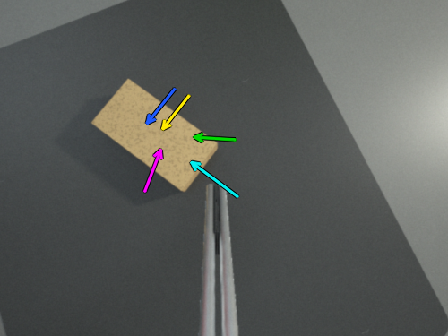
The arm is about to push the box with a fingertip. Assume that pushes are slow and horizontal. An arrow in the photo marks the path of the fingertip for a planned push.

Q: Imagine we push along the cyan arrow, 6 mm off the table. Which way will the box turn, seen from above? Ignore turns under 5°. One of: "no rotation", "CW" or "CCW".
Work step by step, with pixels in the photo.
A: The push goes from (237, 196) to (191, 162).
In the photo, it goes mostly left.
The center of mass is at (157, 136).
The push's line passes through the center of mass.
Pushing left, through the center of mass, slides it with almost no turn.
Answer: no rotation
